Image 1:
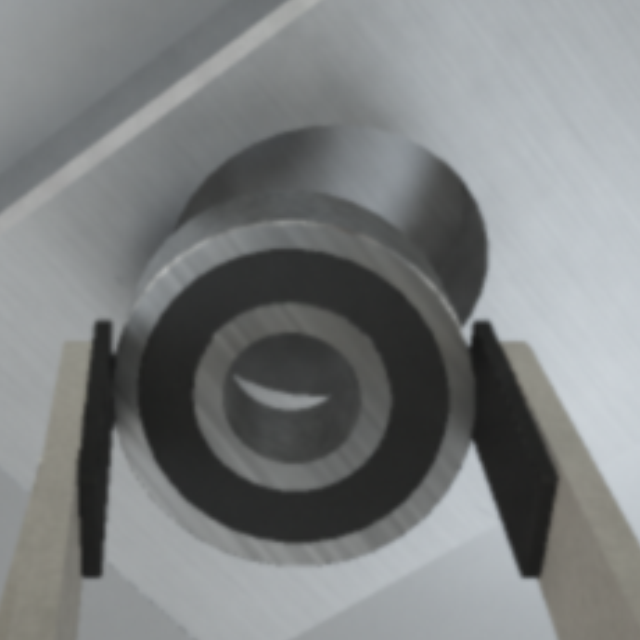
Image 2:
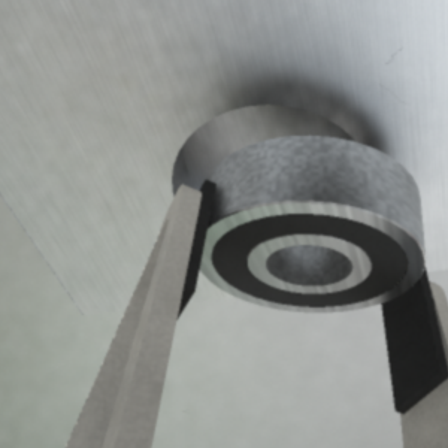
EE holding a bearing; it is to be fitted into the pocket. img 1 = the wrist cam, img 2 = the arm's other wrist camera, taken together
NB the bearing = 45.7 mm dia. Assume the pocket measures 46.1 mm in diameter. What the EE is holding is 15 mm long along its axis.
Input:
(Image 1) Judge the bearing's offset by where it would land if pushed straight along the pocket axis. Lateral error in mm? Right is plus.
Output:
-7 mm

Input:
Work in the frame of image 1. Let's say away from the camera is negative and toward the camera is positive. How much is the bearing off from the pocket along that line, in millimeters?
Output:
-6 mm

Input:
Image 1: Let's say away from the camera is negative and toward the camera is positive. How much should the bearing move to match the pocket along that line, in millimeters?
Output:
+6 mm

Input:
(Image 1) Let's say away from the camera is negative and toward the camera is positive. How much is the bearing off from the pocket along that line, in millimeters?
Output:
-6 mm

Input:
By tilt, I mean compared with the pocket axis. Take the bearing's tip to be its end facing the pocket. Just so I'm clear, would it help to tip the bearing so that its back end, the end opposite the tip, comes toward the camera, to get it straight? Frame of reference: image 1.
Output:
No

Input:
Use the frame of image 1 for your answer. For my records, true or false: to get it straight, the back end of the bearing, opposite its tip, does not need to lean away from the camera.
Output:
False

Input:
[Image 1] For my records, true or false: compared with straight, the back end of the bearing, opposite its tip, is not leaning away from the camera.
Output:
True

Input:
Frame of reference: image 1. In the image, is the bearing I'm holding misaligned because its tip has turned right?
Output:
Yes

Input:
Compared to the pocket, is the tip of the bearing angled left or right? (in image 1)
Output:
Right.
